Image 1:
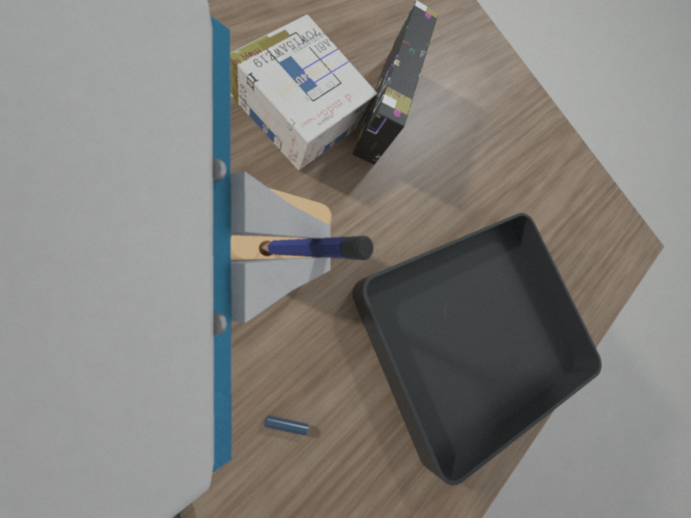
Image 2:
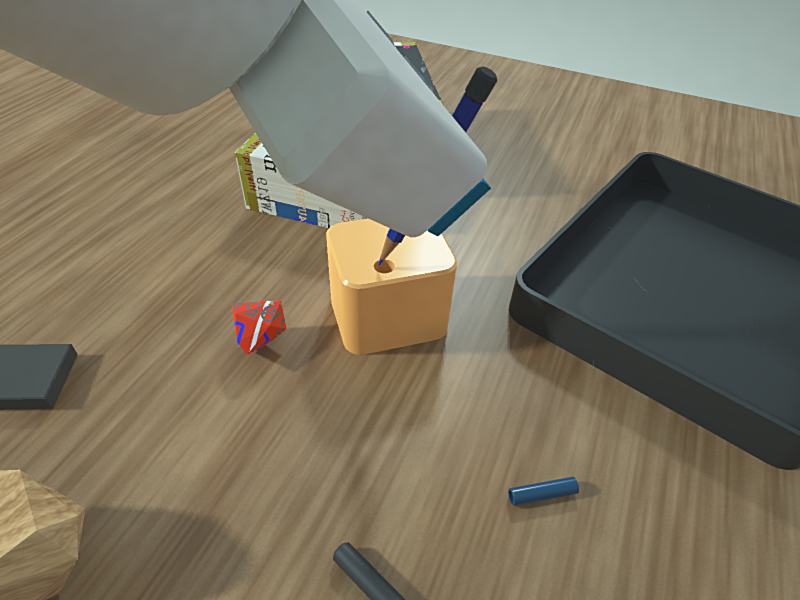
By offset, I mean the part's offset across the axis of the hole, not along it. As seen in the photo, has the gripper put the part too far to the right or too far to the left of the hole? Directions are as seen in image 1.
It has put it too far to the left.

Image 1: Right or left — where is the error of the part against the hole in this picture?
Left

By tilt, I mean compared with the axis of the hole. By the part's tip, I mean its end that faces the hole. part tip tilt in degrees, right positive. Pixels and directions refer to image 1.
-17.9

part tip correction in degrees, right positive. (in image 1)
17.9

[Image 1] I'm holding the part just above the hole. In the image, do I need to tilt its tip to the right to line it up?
Yes

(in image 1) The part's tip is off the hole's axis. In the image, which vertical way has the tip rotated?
Up

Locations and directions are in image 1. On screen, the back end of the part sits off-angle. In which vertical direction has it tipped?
Down
